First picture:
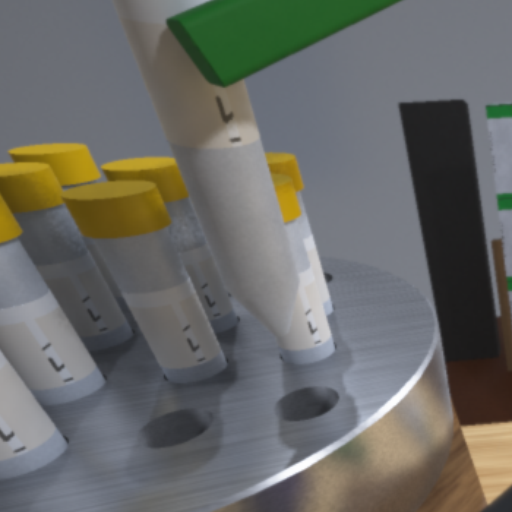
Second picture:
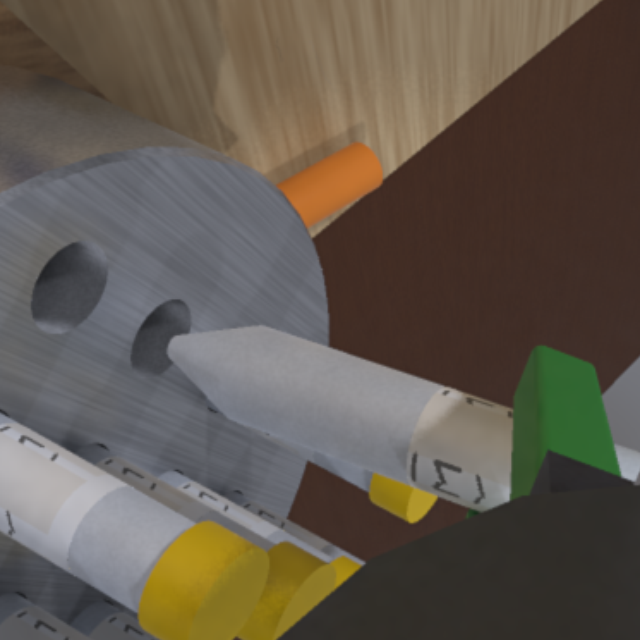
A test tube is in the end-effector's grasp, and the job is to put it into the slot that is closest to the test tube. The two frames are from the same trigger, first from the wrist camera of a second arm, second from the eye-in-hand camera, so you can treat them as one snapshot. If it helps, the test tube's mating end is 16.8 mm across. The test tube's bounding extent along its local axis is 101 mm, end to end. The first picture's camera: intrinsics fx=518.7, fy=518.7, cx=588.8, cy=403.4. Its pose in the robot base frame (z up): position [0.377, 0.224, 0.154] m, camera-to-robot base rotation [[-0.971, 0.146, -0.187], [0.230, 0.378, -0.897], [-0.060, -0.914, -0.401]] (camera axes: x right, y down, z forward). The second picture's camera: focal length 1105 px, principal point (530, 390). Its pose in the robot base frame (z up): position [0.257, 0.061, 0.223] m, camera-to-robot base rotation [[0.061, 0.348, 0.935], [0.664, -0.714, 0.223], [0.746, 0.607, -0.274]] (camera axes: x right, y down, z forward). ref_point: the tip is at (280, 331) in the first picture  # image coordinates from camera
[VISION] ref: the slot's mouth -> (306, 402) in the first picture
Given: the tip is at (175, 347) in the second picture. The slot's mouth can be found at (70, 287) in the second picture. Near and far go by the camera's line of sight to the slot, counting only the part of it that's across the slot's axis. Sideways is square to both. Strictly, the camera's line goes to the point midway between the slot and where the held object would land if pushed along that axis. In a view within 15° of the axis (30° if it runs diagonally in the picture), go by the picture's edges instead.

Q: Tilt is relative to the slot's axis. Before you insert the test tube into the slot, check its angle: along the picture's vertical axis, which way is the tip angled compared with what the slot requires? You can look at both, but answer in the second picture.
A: Down

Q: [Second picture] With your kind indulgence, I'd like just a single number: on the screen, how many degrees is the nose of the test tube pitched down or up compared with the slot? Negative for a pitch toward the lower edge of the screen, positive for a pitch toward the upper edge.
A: -7°

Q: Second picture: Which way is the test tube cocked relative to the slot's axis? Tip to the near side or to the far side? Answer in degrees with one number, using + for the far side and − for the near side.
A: 2

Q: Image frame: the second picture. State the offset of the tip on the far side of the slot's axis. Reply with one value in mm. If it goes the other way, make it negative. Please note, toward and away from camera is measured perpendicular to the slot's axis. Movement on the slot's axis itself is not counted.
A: 0.4

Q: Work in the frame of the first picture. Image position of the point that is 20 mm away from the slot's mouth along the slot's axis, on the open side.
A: (286, 344)

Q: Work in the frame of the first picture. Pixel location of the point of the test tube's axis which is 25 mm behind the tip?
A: (251, 246)

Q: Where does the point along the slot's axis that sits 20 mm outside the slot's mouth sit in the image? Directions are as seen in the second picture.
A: (159, 333)

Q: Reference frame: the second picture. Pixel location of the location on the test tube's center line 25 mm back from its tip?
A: (299, 390)

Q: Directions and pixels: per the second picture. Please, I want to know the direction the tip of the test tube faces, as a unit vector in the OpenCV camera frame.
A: [-0.91, -0.30, 0.27]

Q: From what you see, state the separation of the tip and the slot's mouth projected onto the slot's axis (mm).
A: 23.7 mm

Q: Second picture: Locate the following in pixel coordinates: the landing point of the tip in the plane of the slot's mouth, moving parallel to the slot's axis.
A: (69, 292)

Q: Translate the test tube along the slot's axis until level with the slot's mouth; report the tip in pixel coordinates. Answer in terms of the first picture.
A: (305, 401)

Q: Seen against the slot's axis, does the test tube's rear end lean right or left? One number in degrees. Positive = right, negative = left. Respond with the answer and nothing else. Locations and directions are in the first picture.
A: 1
